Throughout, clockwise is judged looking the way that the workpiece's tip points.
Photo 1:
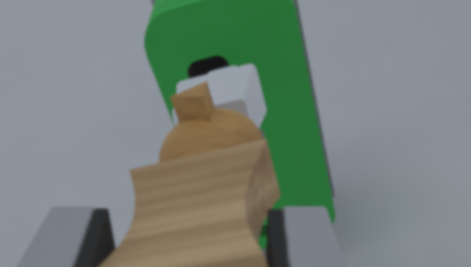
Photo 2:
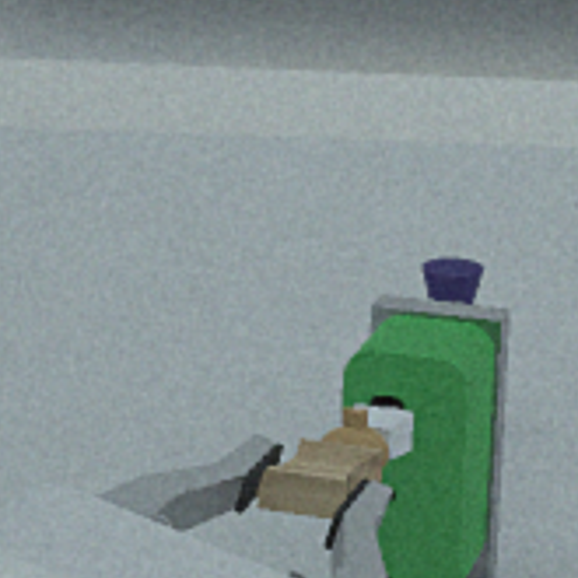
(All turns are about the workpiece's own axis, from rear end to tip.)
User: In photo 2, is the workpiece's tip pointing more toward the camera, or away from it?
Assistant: Away

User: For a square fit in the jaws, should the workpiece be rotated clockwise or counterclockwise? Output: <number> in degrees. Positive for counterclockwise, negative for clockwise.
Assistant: -15
